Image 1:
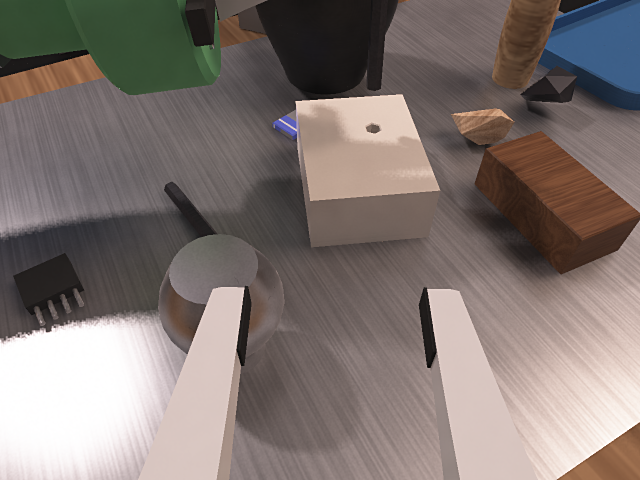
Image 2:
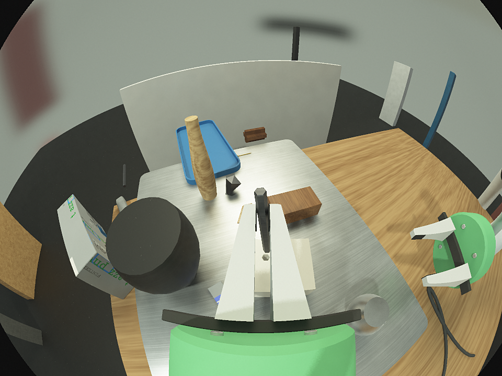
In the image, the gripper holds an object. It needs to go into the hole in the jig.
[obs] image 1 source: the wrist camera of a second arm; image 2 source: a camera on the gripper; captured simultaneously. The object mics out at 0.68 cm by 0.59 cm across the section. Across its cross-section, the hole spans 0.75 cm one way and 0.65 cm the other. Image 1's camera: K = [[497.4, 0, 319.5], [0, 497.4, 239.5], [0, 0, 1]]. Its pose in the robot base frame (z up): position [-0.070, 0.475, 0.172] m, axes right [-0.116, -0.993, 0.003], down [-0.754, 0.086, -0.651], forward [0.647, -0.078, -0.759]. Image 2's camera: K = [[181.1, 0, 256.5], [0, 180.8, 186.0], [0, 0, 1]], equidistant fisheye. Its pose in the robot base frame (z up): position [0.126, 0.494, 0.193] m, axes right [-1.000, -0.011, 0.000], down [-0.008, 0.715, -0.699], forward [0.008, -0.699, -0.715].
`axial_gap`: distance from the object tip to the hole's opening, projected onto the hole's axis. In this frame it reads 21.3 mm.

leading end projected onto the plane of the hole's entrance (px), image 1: (369, 128)
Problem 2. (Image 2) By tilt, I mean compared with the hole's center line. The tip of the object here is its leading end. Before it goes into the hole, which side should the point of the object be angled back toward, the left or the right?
It should be angled back toward the left.
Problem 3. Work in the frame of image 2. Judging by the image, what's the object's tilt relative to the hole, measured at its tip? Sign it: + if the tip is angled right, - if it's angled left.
5°
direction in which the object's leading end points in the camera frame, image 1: [0.01, 0.72, 0.70]
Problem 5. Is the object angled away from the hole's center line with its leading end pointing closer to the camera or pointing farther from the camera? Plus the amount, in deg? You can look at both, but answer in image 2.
1 degree farther
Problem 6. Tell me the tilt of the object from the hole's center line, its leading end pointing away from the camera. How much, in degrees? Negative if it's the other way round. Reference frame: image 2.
1
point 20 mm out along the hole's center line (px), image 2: (266, 248)
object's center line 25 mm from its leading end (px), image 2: (265, 236)
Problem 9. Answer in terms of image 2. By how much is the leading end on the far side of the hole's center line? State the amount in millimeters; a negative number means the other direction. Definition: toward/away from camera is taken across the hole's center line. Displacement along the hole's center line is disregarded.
-1.7
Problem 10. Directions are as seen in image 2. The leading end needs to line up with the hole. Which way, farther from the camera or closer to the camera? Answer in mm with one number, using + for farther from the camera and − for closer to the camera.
1.7
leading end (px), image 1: (373, 88)
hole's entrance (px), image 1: (373, 128)
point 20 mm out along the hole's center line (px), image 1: (377, 90)
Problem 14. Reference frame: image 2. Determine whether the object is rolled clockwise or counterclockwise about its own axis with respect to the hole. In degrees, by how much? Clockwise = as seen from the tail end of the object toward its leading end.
0 degrees
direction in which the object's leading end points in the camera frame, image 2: [0.09, 0.69, 0.71]
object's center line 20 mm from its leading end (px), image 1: (376, 42)
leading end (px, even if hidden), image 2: (267, 249)
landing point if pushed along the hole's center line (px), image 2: (266, 258)
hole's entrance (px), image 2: (265, 257)
